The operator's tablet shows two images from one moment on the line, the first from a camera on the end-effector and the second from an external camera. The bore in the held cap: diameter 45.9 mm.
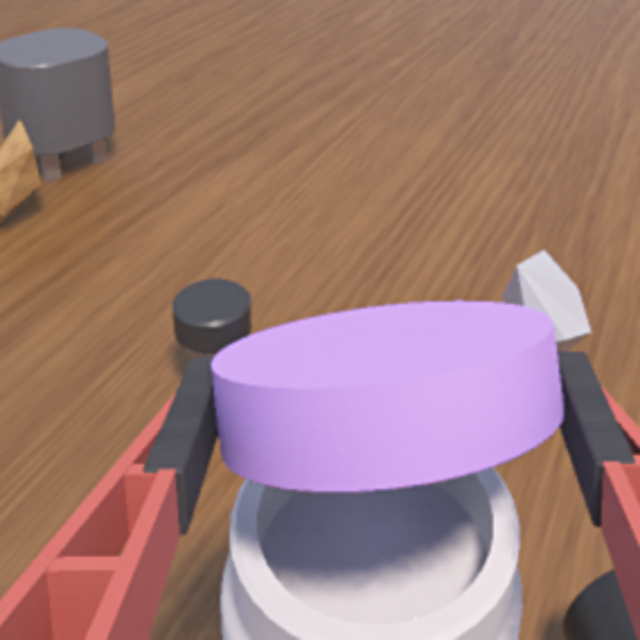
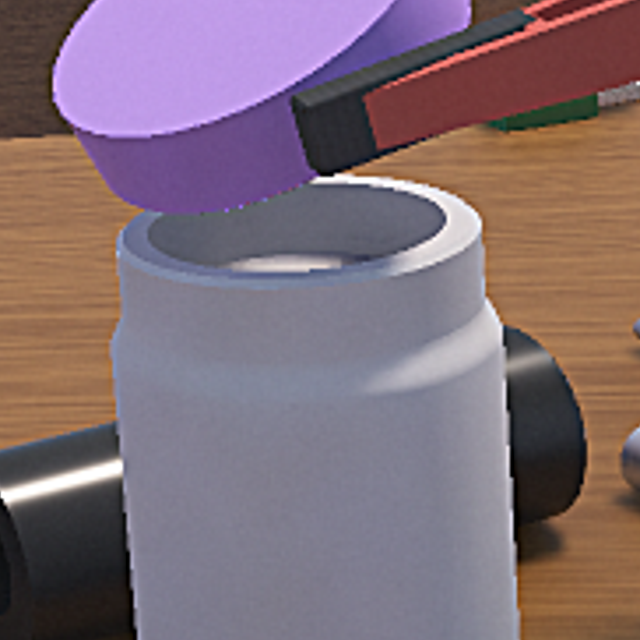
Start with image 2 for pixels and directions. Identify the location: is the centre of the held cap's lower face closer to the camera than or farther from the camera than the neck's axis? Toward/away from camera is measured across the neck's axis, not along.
farther
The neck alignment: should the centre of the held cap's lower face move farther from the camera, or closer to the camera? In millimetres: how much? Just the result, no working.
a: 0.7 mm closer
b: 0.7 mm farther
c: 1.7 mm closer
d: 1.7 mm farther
c
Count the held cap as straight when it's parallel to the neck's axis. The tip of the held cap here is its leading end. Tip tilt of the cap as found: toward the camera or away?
As found, the tip is tilted 18° away from the camera.
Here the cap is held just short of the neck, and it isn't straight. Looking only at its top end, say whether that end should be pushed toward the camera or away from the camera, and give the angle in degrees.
Away from the camera, 18°
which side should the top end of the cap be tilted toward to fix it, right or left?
right
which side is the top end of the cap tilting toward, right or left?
left
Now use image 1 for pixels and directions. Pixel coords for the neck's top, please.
(375, 513)
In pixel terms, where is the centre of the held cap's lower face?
(392, 424)
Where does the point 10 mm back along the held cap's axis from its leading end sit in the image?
(385, 355)
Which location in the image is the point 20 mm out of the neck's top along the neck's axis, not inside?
(380, 414)
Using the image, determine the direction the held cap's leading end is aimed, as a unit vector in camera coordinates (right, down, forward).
[0.11, 0.99, -0.03]
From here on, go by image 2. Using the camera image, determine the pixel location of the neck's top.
(294, 224)
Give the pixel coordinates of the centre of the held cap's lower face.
(279, 80)
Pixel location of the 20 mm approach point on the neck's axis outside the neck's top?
(283, 69)
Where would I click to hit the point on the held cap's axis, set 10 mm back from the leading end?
(242, 18)
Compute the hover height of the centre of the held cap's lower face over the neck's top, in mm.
18.2 mm
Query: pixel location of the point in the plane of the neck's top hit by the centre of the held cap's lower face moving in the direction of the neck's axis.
(289, 220)
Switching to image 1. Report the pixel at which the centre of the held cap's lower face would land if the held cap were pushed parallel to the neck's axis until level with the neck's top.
(387, 513)
